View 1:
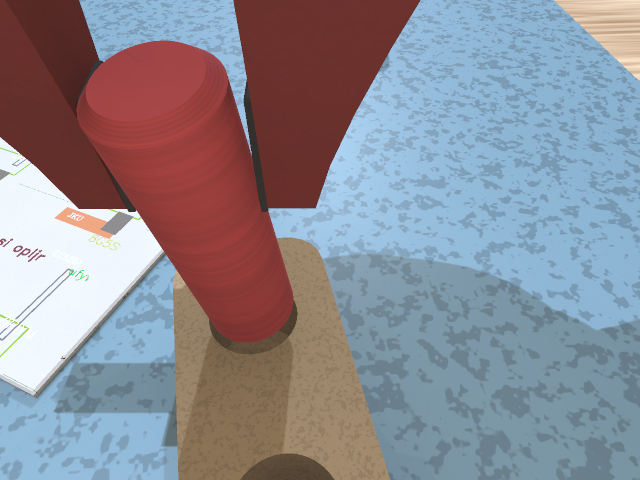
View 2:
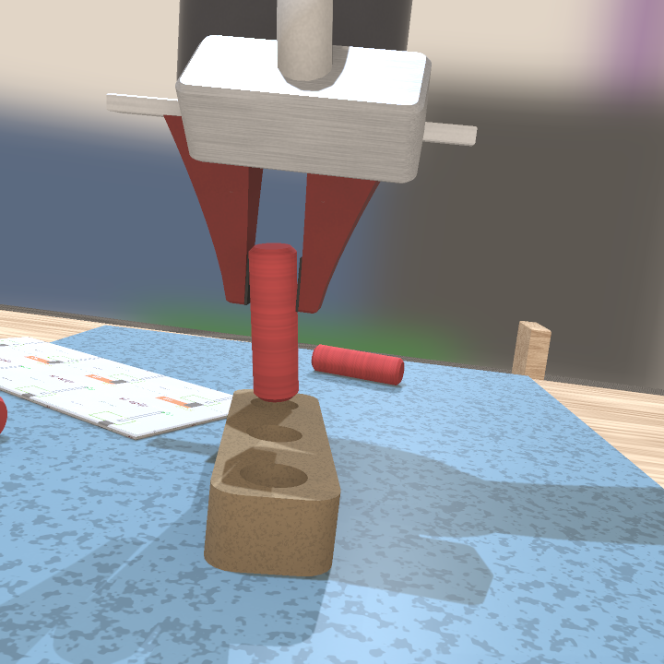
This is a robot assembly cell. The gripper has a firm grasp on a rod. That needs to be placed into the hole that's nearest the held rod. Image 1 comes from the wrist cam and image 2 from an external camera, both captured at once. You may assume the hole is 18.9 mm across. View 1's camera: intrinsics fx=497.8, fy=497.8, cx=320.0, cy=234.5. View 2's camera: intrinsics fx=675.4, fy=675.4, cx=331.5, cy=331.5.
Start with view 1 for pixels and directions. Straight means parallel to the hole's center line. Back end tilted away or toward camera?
toward

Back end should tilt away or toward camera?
away

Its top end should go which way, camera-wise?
Away from the camera.

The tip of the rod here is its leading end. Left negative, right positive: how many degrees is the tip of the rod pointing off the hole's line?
7.1°

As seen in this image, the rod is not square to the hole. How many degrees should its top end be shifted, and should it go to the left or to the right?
7.1 degrees, to the right

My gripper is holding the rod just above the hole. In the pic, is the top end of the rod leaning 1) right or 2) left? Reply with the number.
2
